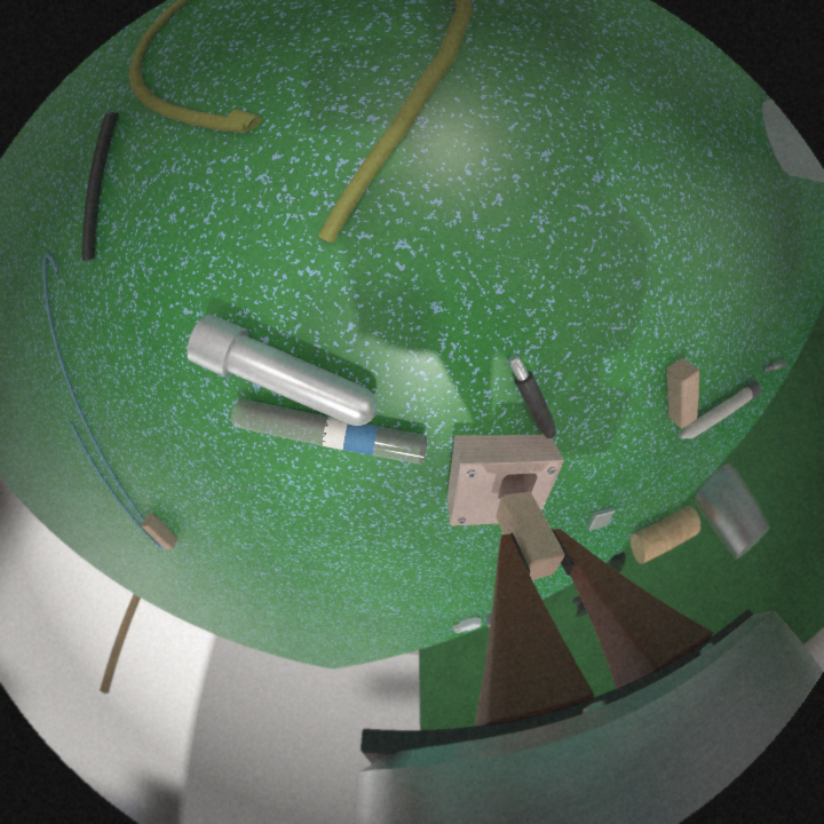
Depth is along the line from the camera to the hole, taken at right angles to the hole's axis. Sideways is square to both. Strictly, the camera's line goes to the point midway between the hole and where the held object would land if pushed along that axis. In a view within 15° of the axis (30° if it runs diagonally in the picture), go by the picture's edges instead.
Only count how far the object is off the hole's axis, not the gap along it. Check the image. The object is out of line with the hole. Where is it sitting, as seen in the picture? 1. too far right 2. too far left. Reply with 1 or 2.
2
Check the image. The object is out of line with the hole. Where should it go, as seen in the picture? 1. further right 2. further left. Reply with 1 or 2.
1
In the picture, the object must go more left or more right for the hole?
More right
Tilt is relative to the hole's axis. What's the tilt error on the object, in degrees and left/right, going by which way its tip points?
7.3° left
